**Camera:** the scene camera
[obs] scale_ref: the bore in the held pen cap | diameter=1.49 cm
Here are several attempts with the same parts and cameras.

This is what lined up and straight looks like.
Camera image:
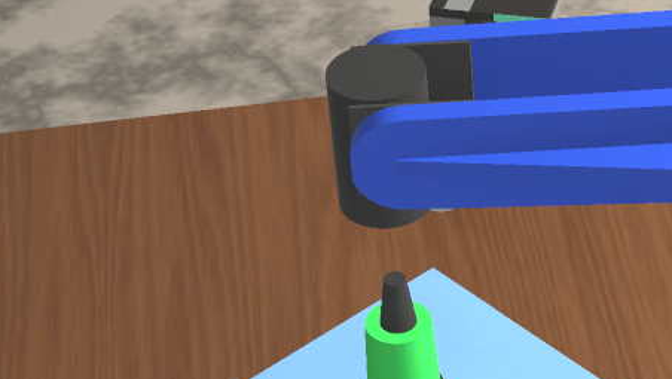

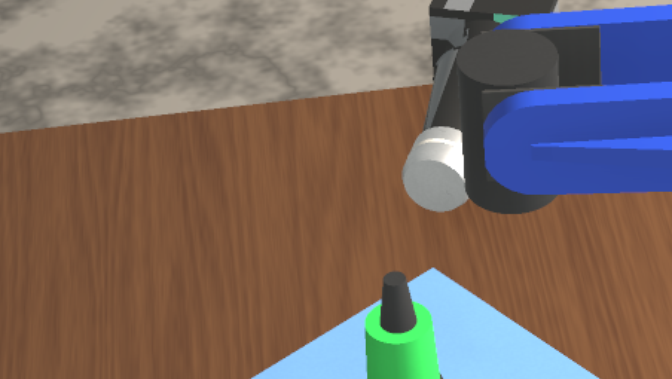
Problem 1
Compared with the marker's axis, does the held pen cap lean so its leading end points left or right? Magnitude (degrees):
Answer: 0°

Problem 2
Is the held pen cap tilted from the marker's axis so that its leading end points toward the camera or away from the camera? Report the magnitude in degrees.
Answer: 0°

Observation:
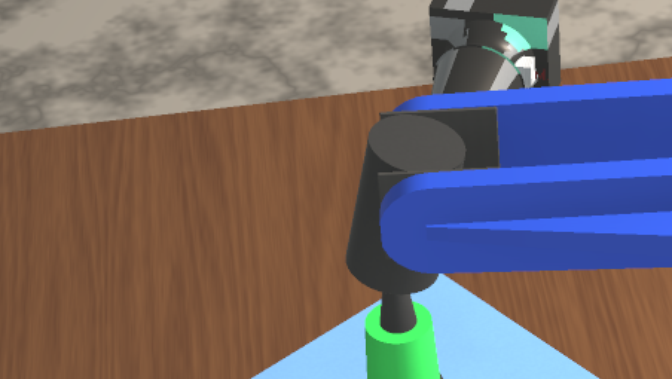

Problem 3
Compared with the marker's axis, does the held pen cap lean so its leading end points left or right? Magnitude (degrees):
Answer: left, 13°

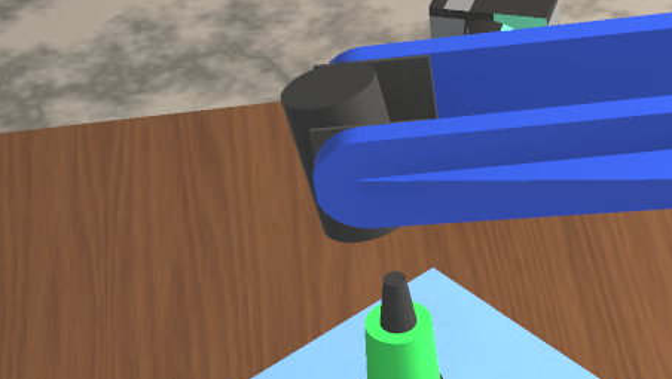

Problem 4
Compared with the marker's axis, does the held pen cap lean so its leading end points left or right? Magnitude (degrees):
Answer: right, 11°

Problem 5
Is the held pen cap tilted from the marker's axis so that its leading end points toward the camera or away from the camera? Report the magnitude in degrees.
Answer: toward, 10°

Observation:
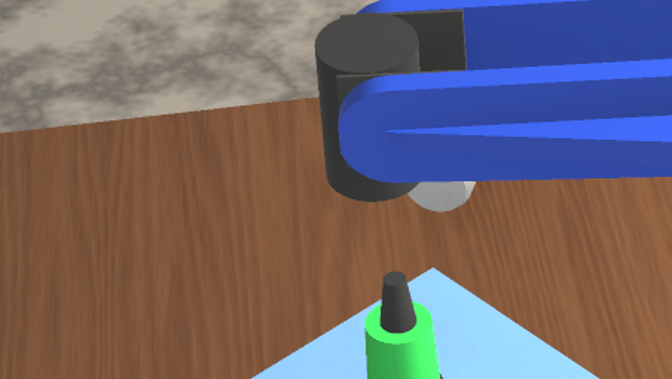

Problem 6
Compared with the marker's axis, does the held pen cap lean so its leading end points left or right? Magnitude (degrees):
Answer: left, 1°

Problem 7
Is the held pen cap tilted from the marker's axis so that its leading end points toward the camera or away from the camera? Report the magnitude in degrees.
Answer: away, 2°

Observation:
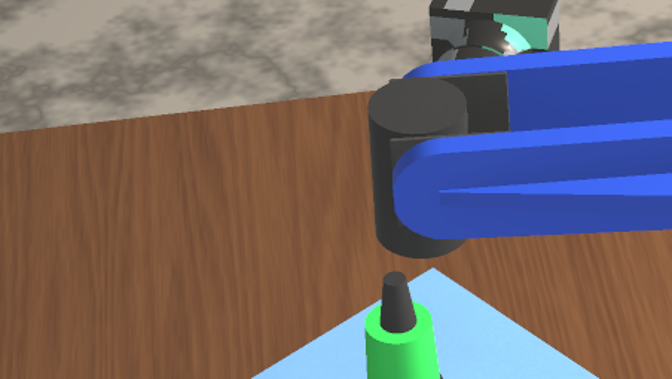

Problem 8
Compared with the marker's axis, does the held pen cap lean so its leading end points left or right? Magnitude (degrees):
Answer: left, 1°

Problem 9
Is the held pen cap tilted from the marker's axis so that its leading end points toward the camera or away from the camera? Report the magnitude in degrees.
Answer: 0°

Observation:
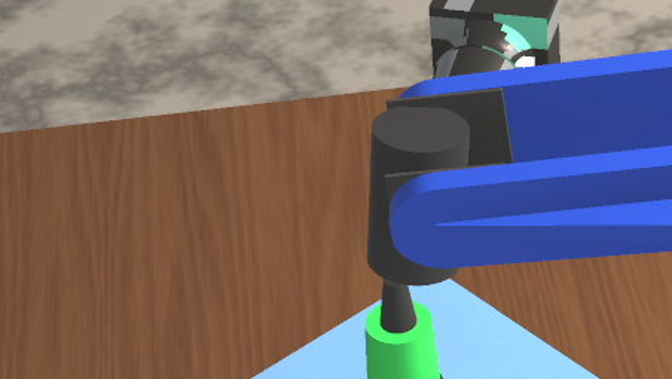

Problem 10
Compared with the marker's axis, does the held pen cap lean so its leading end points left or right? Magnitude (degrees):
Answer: left, 6°

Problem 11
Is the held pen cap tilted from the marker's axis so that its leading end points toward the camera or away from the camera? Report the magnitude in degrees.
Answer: toward, 6°

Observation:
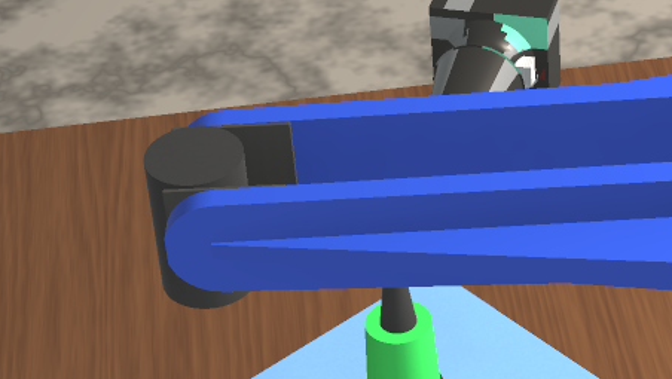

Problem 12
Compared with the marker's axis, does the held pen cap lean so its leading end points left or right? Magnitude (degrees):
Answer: left, 1°

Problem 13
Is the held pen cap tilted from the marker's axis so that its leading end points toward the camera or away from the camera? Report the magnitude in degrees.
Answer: 0°
